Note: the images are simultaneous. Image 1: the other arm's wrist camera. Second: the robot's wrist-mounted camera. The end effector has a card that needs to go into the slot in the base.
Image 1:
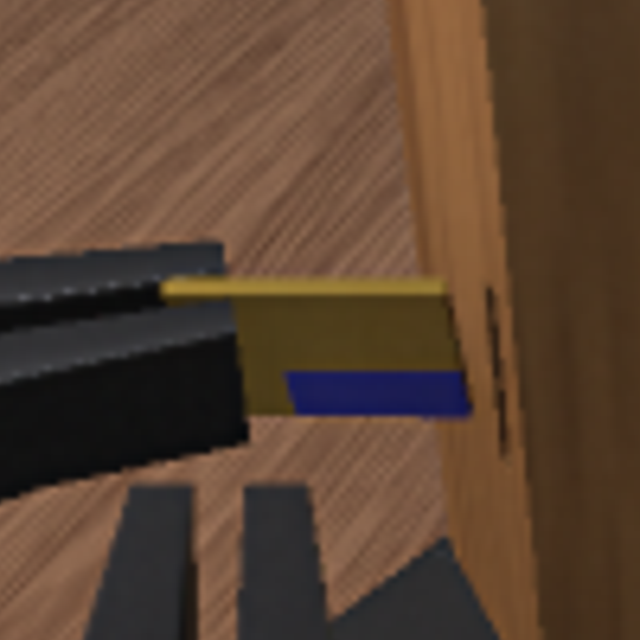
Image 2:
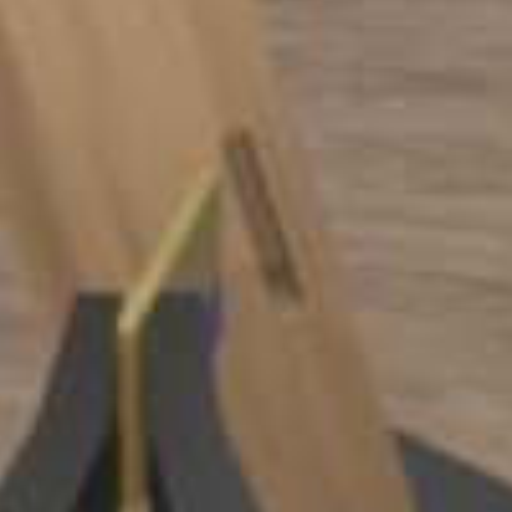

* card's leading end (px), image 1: [459, 351]
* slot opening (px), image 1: [497, 378]
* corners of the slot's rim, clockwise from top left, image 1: [482, 276], [494, 294], [511, 476], [500, 457]
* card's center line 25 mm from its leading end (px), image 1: [244, 349]
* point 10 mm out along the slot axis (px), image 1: [412, 403]
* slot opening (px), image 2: [263, 226]
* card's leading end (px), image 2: [213, 252]
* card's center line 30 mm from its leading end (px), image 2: [134, 409]
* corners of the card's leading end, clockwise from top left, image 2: [203, 165], [220, 168], [222, 335], [205, 332]
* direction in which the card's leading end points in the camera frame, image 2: [0.27, -0.45, 0.85]
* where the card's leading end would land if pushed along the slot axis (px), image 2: [210, 245]
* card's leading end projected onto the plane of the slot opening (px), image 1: [477, 346]
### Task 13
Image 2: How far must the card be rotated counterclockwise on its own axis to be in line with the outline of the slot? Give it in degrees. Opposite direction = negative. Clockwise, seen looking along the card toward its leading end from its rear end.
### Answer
17
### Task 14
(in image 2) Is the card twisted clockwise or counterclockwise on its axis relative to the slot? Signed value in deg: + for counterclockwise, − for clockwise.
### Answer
-17
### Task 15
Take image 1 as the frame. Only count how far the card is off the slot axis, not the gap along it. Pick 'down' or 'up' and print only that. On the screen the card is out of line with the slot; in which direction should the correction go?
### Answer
down
